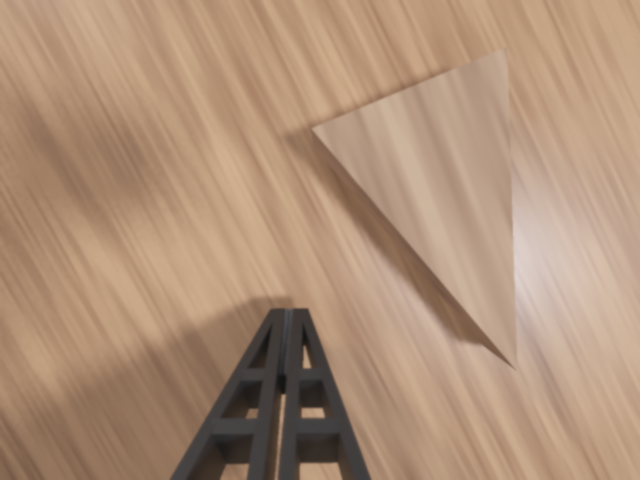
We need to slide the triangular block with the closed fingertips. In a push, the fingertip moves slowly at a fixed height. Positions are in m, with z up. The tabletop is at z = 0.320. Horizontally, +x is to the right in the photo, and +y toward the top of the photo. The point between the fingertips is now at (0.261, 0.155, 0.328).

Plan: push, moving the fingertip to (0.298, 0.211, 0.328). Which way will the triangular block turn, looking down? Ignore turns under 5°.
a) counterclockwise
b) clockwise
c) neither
b

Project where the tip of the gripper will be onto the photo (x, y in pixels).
(405, 145)

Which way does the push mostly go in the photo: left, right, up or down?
up

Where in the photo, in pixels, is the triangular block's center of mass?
(433, 189)

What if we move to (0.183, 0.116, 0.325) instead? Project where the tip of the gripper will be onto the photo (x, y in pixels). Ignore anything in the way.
(68, 423)

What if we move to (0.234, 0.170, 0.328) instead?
(209, 272)
